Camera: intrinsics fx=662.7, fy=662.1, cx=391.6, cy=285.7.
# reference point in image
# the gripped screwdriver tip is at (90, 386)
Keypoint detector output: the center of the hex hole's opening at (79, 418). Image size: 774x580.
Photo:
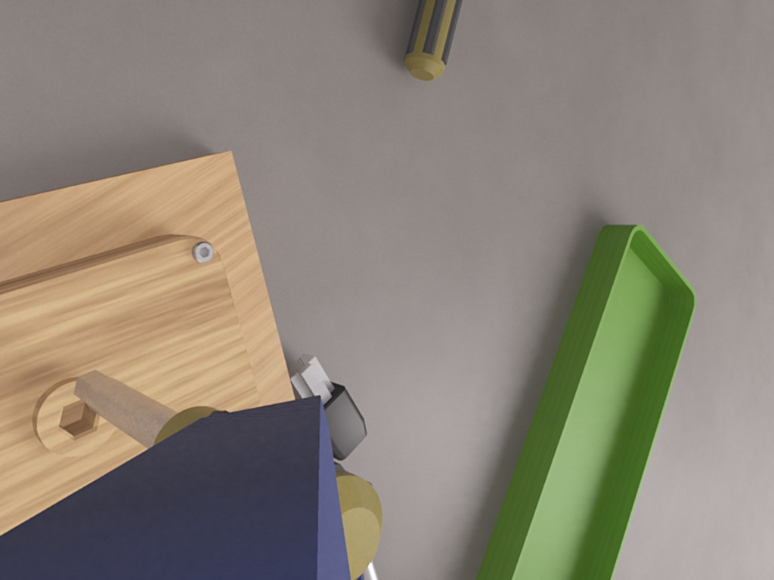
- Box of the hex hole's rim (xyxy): [60, 400, 97, 436]
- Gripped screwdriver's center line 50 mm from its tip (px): (182, 442)
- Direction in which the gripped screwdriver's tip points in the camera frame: [-0.66, -0.08, 0.75]
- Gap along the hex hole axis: 4 mm
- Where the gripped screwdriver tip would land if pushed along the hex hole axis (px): (85, 383)
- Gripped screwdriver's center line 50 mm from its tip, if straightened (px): (183, 442)
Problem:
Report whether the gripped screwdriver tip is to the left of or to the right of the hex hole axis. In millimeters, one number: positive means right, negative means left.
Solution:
2
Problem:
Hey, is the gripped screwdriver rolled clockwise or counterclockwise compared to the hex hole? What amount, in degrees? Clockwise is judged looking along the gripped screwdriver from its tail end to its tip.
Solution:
0°
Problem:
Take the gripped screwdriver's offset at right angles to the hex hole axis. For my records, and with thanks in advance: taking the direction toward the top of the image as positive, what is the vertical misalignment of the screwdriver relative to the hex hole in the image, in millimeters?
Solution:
+8 mm
